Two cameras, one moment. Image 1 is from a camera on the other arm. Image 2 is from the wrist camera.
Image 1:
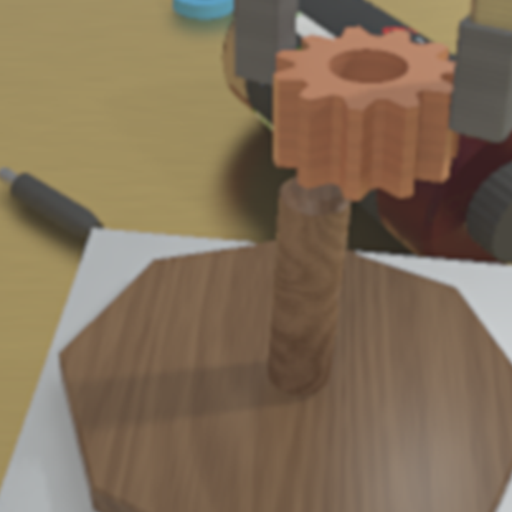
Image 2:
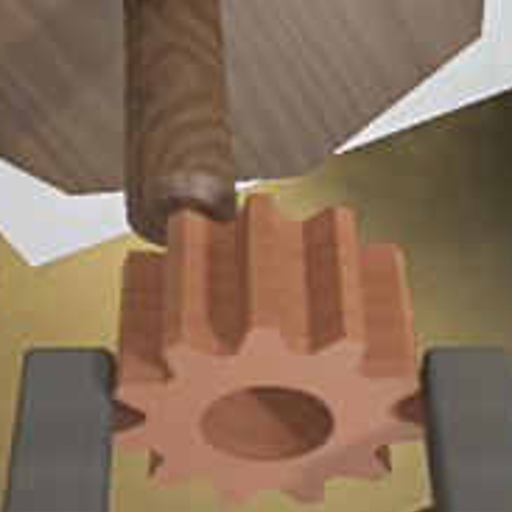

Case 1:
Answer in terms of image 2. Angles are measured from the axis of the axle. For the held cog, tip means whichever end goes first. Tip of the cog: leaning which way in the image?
Right

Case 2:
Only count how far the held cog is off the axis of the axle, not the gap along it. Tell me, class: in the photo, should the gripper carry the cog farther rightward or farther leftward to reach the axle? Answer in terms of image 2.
It should carry it farther leftward.

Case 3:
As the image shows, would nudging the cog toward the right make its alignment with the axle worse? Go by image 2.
Yes
